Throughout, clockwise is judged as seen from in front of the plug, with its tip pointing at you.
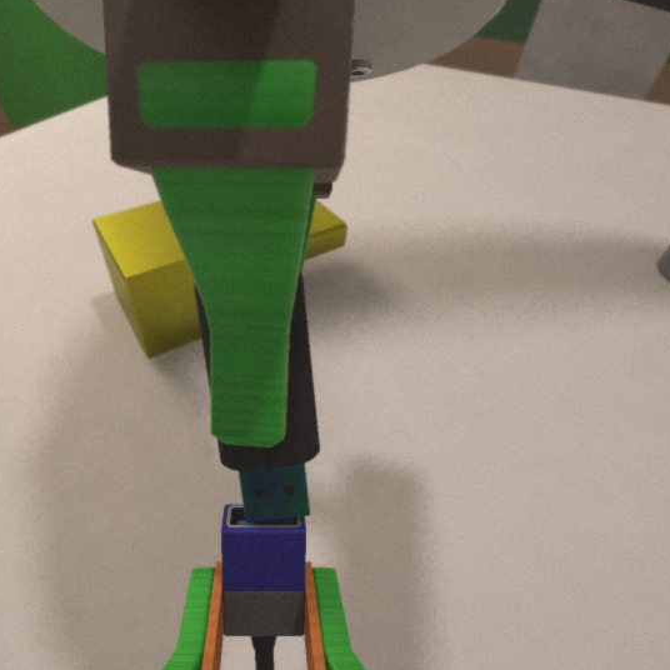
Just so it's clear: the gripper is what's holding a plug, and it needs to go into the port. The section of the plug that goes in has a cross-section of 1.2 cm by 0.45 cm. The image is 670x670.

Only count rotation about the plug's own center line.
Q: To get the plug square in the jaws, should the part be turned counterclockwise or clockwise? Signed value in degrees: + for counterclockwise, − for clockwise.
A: 8
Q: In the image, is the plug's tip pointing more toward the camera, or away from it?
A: away
